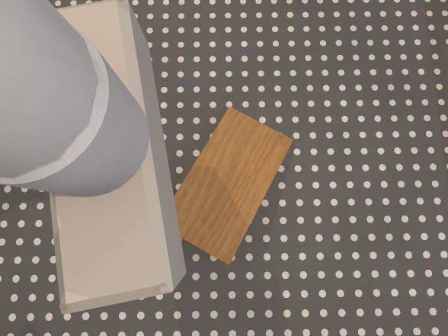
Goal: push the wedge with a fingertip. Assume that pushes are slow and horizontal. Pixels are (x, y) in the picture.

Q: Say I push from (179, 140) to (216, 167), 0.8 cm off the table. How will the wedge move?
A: It slides, and turns clockwise by about 20° (seen from above).
